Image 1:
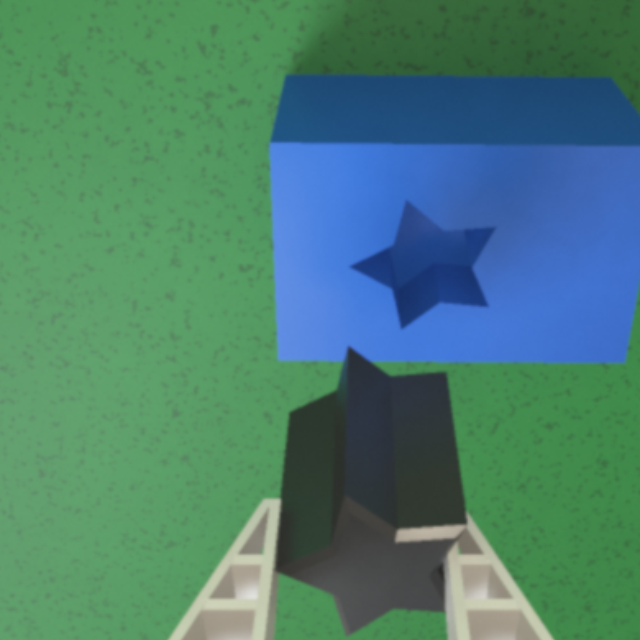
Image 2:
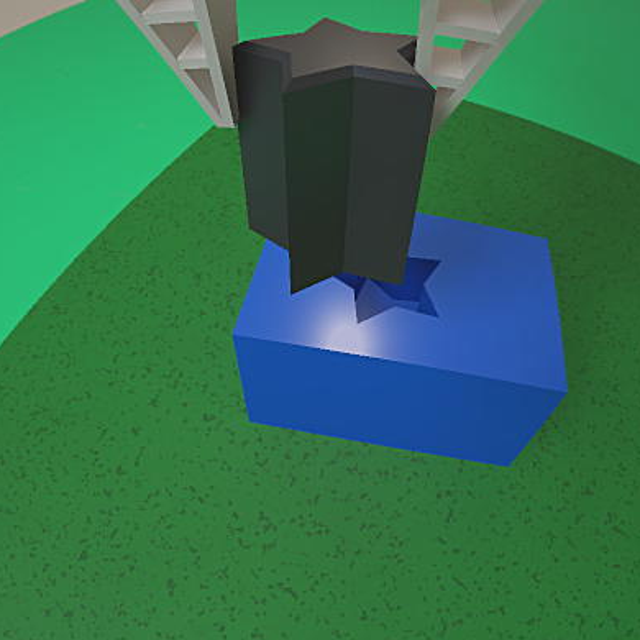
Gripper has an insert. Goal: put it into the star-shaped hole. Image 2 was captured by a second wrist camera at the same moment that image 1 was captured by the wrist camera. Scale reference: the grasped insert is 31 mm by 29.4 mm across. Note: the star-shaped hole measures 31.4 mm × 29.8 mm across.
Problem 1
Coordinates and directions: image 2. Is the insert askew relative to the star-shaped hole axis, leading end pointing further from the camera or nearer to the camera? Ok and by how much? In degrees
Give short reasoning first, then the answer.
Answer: Leading end at (334, 243)
30 mm back along its center line: (339, 99)
If it were straight, that would be at (339, 99)
The difference has a component of 0.0 px nearer to the camera
At about 2.87 px/mm, that's 0.0 / 2.87 = 0.0 mm
Its back end leans asin(0.0 / 30) = 0° that way
Answer: 0°
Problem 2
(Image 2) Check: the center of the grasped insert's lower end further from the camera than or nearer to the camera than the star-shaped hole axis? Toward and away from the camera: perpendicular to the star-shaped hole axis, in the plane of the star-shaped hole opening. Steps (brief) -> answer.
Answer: Image 2: leading end at (334, 243), star-shaped hole at (386, 278)
Image 1: leading end at (374, 407), star-shaped hole at (428, 267)
Let g be the gap along the axis, d the offset away from image 2's camera, and s the offset to the right in image 2
s ≈ -11.8 mm
In image 2 it looks 4.9 mm out along the axis: 0.7 g + 0.71 d + 0.05 s = 4.9
In image 1 it looks 25.2 mm out along the axis: 0.52 g - 0.85 d + 0.1 s = 25.2
Solving: g = 24.3 mm, d = -16.2 mm
Answer: Nearer
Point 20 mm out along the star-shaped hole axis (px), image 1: (435, 322)
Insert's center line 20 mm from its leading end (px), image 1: (376, 484)
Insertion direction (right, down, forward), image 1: [0.00, -0.46, 0.89]
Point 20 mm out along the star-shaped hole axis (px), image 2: (396, 214)
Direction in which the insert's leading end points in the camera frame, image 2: [0.04, 0.52, 0.85]
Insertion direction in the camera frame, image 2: [0.03, 0.52, 0.85]
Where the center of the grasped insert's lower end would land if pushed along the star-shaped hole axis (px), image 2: (329, 323)
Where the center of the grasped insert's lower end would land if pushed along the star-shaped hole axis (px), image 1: (373, 334)
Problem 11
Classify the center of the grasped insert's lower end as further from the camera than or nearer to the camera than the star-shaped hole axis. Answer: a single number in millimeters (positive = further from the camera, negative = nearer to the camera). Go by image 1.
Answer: 15.7
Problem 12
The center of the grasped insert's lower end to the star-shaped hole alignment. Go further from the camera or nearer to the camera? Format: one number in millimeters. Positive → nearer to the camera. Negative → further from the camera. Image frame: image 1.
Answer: 15.7
